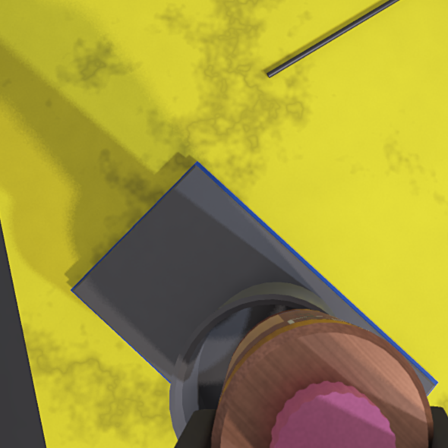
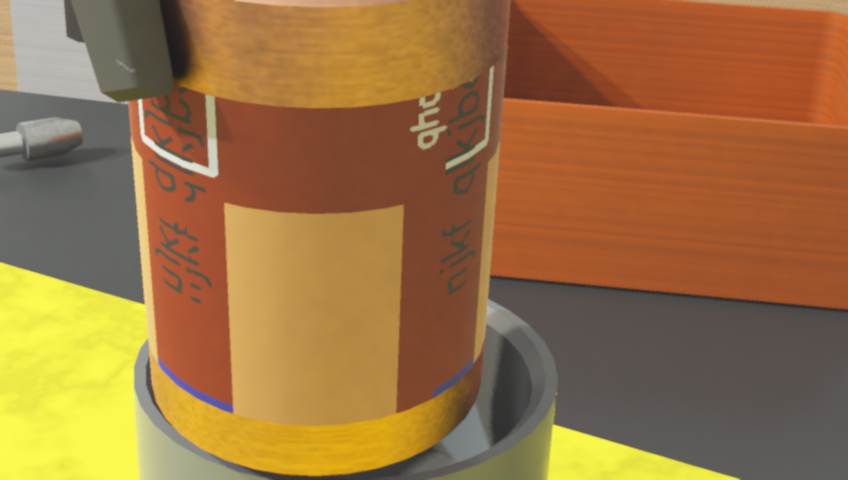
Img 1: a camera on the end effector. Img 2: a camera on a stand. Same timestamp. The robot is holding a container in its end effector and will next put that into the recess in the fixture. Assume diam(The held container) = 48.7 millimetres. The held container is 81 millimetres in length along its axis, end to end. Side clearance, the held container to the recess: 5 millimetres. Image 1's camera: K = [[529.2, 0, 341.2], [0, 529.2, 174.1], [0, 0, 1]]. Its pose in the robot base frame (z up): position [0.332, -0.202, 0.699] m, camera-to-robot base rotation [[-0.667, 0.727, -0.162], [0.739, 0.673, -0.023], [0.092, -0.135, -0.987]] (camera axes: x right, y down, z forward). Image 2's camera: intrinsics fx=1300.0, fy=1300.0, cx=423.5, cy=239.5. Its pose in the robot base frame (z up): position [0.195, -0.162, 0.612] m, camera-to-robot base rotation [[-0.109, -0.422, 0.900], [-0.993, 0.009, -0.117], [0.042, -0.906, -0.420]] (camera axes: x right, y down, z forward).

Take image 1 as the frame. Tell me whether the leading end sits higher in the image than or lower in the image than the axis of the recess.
higher
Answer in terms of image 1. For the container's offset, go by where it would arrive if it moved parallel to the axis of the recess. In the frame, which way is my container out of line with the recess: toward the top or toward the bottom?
top
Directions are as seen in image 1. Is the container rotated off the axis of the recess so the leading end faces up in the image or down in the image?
down
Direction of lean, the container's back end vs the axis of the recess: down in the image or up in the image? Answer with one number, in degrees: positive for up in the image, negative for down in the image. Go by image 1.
4
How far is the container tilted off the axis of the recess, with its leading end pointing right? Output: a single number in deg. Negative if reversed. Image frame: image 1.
-4
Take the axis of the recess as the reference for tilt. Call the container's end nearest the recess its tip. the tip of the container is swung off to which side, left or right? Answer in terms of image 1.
left
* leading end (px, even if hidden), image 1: (298, 382)
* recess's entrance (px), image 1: (268, 392)
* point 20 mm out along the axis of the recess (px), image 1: (265, 410)
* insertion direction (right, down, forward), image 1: [-0.09, 0.14, 0.99]
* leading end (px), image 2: (318, 377)
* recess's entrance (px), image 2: (347, 362)
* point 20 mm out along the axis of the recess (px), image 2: (349, 248)
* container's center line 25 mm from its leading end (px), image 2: (318, 233)
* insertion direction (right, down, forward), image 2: [-0.04, 0.91, 0.42]
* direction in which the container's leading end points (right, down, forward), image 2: [-0.04, 0.86, 0.51]
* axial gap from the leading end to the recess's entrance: 3.3 mm
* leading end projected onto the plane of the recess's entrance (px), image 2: (318, 396)
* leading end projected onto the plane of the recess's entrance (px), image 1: (298, 379)
